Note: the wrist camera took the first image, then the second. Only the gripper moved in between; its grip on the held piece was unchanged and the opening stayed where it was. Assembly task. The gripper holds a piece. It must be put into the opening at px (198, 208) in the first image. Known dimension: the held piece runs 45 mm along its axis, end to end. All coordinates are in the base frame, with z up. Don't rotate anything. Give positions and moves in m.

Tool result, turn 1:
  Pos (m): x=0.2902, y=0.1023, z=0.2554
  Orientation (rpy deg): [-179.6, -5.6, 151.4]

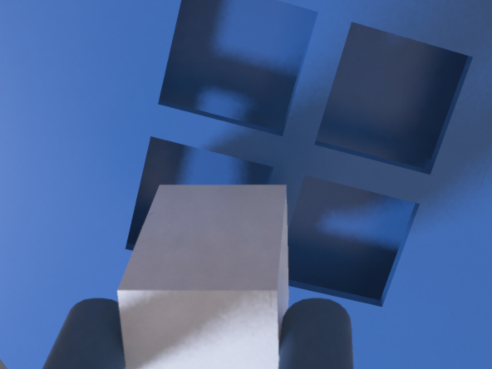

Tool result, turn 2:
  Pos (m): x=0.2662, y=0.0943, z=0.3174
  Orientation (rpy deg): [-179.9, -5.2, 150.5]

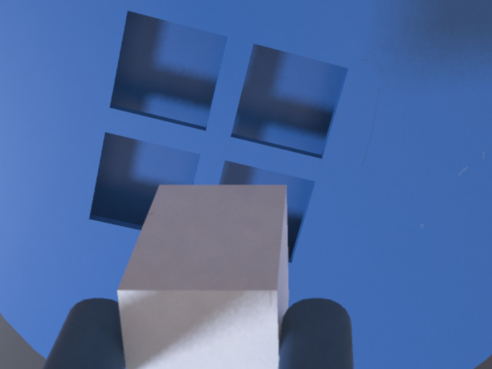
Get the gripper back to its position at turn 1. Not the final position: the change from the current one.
x=0.0240, y=0.0080, z=-0.0620
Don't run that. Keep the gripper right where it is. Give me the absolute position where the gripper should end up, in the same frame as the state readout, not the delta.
x=0.2662, y=0.0943, z=0.3174
